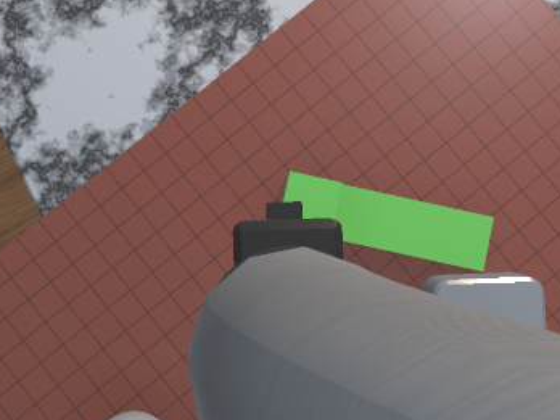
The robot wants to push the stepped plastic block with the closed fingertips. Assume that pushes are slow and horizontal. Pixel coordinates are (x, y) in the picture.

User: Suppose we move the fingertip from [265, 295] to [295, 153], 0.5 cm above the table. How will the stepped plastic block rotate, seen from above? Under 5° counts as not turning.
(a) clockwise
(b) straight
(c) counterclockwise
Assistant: a
